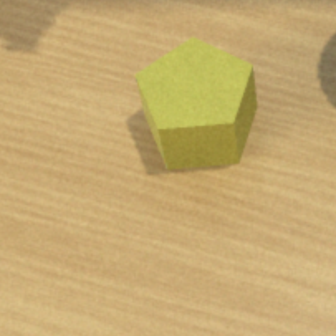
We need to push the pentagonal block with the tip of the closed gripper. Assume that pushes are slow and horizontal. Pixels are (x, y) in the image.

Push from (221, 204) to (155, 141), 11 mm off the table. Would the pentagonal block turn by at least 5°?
Yes.
